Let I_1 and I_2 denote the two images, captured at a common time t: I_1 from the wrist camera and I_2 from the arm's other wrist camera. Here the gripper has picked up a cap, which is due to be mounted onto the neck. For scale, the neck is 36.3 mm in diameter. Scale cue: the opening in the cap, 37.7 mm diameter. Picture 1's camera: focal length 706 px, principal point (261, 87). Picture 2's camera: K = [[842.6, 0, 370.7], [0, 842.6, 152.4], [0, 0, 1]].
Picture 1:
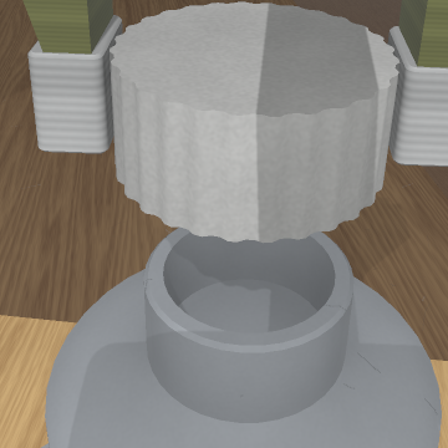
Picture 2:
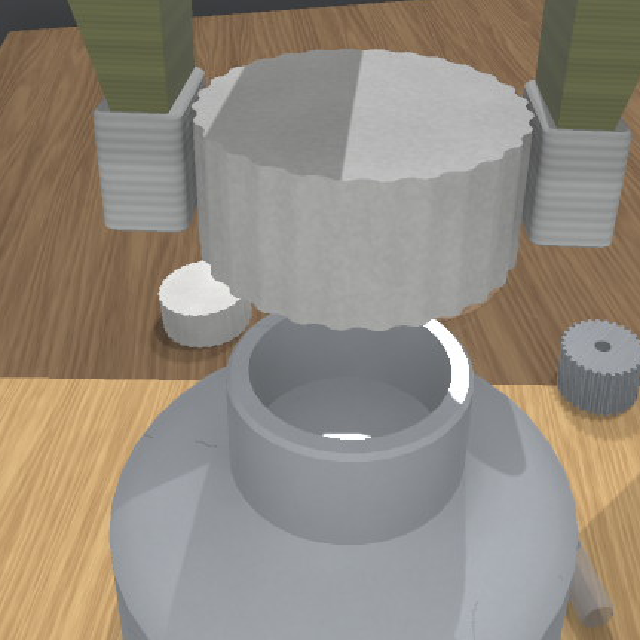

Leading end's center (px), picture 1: (250, 158)
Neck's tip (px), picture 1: (249, 269)
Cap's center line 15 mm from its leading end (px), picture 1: (254, 73)
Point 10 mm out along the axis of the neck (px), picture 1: (251, 222)
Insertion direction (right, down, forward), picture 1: [-0.04, 0.90, 0.43]
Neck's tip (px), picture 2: (350, 364)
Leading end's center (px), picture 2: (359, 233)
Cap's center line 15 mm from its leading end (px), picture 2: (362, 132)
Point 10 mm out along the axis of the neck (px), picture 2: (352, 308)
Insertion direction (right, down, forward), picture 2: [-0.04, 0.90, 0.43]
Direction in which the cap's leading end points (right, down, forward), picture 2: [-0.03, 0.90, 0.43]
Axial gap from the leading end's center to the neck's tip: 22.4 mm
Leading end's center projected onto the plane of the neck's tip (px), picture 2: (354, 364)
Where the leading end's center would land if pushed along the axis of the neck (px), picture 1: (246, 269)
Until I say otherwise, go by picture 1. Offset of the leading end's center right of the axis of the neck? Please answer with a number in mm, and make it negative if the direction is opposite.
-0.5
